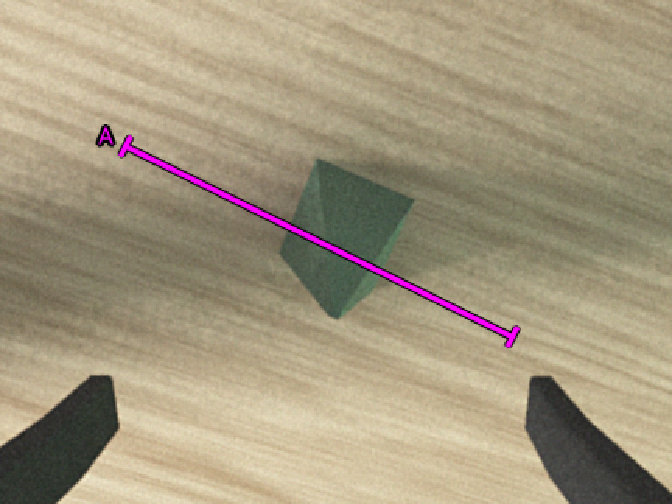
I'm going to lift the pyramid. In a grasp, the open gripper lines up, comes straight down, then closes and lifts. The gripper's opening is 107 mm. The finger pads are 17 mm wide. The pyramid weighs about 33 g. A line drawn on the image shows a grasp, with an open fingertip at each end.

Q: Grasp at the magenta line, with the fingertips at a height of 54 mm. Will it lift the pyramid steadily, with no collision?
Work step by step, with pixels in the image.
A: Open fingertips: [125, 146] and [512, 337]
Way in: clear.
The fingers overlap it by 23 mm from their tips.
Width at the pads: 13 mm
Once gripped, the pads press on it about 15° from head-on.
Weight: about 33 g
Center of mass: [344, 242], 2 mm horizontally from the middle of where it's gripped
The pads can hold that.
Answer: Yes
